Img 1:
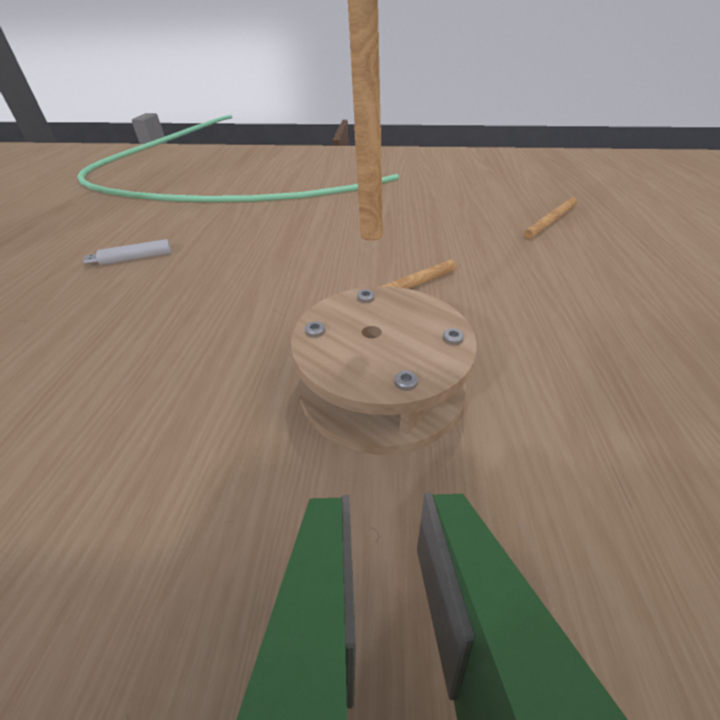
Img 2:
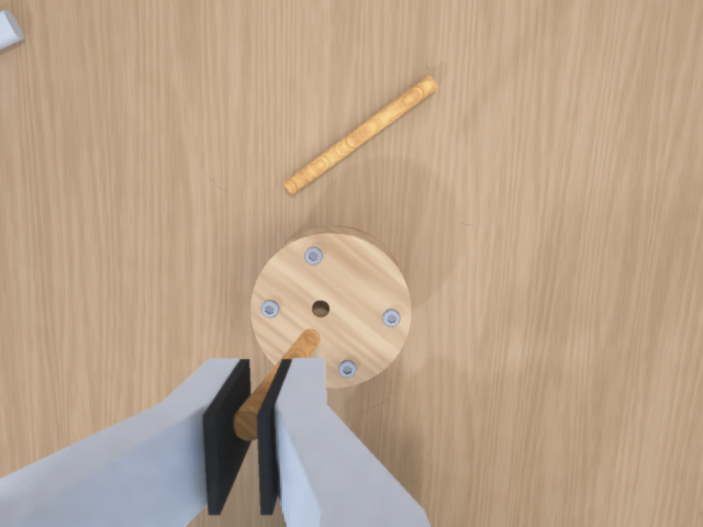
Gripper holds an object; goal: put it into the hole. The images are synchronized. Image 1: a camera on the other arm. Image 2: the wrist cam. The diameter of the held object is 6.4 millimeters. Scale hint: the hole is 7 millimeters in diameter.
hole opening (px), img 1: (371, 332)
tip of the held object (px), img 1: (371, 237)
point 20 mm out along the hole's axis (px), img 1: (372, 281)
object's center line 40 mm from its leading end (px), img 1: (365, 58)
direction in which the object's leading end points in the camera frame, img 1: [0.05, 0.81, 0.58]
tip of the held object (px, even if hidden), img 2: (310, 338)
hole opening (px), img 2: (320, 308)
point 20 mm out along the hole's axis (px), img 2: (315, 324)
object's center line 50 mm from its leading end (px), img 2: (276, 386)
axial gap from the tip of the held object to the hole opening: 34 mm
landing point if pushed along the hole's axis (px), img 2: (320, 308)
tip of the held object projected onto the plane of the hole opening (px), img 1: (371, 331)
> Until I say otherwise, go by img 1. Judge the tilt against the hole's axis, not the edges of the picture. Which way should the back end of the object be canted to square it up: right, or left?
It should be canted right.
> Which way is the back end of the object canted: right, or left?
It's canted left.
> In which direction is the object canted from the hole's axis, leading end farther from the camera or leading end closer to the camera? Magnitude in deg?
closer, 7°
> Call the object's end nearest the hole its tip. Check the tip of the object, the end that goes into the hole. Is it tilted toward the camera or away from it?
Toward the camera
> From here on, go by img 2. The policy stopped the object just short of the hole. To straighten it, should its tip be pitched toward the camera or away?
Its tip should be pitched toward the camera.
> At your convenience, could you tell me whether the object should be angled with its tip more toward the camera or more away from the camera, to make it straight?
Toward
